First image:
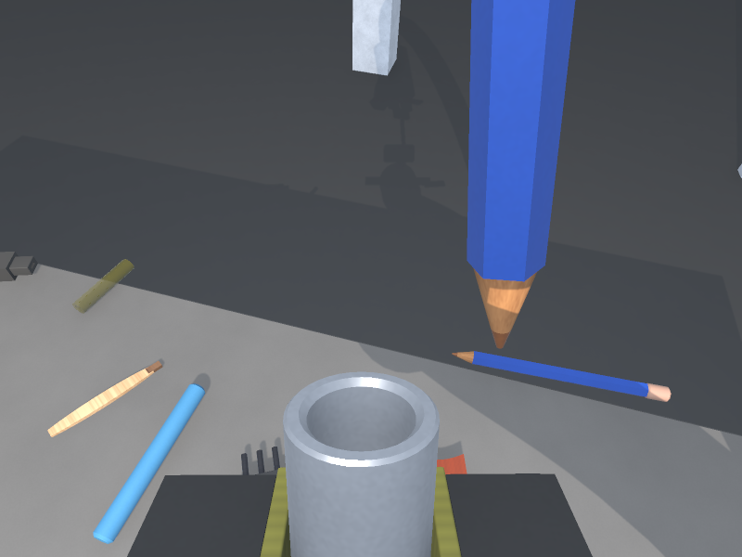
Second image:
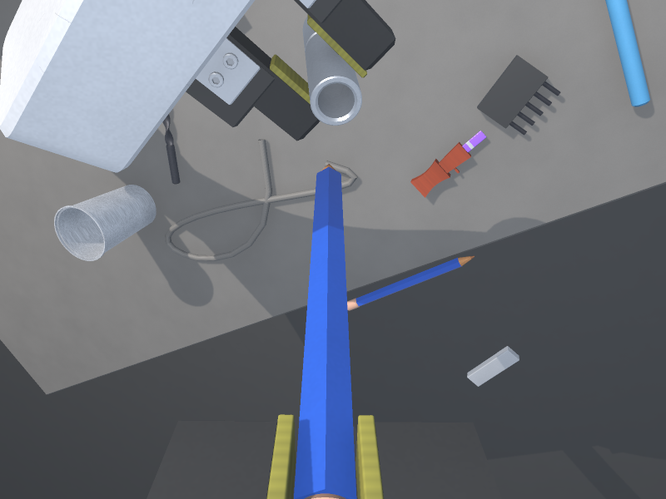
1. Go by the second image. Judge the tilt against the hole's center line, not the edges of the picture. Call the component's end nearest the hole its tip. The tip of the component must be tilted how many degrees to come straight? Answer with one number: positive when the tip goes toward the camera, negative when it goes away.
+13°
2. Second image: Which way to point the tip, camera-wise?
Toward the camera.
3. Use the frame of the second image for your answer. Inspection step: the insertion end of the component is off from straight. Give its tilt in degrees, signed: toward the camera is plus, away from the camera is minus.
-13°
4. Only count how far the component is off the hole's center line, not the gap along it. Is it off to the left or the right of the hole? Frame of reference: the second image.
left
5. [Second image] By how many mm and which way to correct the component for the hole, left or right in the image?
6 mm right
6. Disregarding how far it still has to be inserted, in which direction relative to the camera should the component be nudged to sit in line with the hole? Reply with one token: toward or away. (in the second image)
toward
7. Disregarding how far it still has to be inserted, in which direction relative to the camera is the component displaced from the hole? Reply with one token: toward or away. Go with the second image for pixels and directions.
away
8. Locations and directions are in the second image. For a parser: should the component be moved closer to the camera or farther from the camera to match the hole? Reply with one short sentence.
It should be moved closer to the camera.
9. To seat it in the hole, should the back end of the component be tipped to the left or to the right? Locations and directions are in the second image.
right
